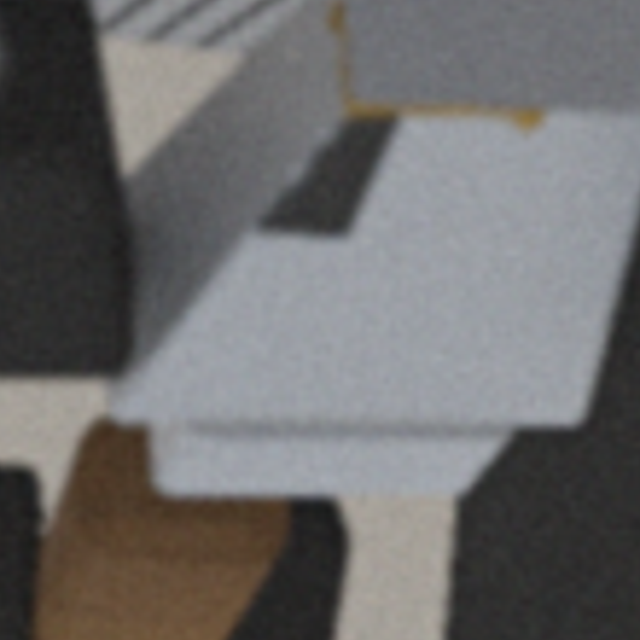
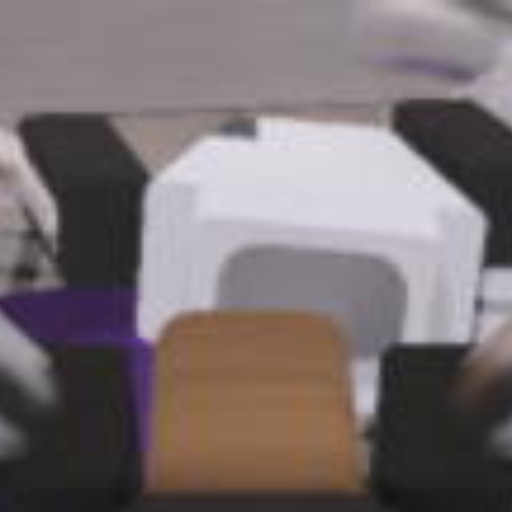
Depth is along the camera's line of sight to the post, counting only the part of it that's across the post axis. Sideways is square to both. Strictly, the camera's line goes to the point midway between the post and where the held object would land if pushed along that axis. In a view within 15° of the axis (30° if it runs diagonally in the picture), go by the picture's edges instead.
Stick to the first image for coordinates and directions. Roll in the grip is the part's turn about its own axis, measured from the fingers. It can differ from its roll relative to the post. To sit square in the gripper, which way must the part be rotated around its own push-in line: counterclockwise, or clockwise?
It must be rotated clockwise, by 4 degrees.
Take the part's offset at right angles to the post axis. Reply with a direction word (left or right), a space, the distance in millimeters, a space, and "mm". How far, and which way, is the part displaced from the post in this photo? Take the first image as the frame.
right 3.2 mm
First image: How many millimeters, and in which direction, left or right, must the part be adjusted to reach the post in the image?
3.2 mm, left
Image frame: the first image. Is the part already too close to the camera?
No
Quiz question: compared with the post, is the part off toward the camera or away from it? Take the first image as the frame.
Away from it
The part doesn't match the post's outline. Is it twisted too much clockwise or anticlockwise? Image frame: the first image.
anticlockwise
